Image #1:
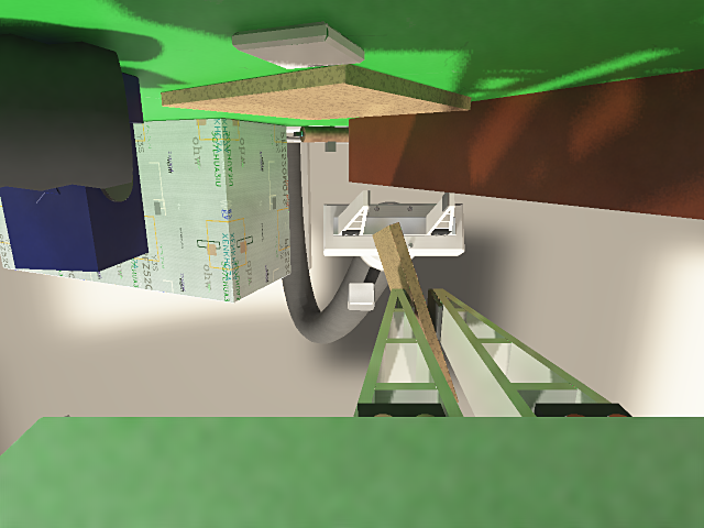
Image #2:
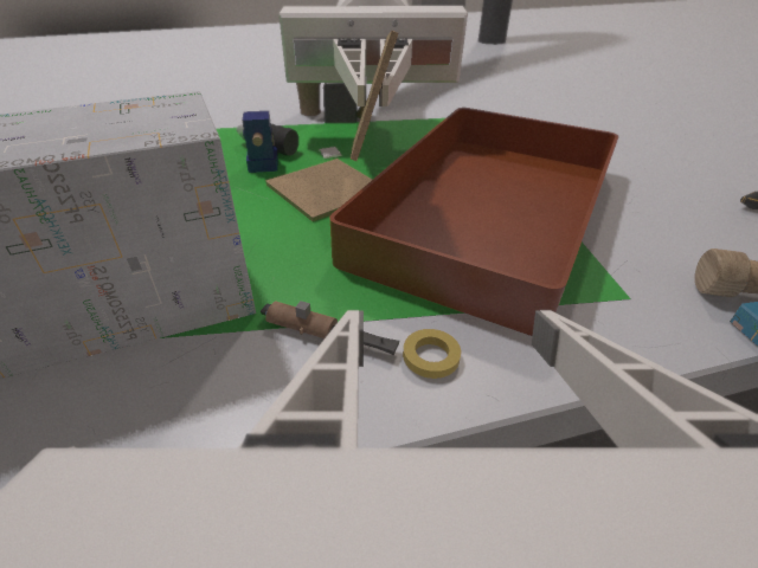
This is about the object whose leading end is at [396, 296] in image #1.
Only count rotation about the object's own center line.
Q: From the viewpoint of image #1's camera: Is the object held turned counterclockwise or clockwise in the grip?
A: counterclockwise
